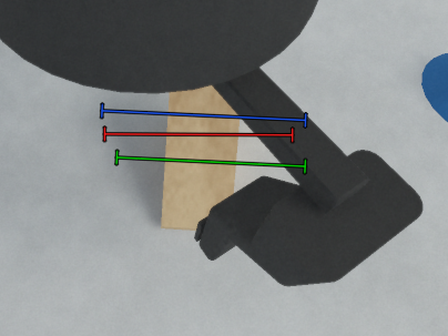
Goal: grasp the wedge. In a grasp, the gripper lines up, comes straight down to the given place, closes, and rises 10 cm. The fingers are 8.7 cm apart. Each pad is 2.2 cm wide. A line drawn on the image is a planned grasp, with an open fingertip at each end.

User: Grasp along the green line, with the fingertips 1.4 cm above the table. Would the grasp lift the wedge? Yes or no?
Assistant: Yes
